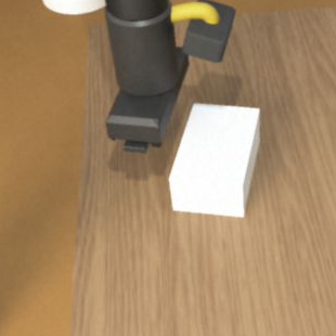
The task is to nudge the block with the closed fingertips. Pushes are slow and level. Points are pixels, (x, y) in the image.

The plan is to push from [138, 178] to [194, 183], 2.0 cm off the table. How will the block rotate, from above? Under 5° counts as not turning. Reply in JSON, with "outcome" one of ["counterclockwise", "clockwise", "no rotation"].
{"outcome": "counterclockwise"}
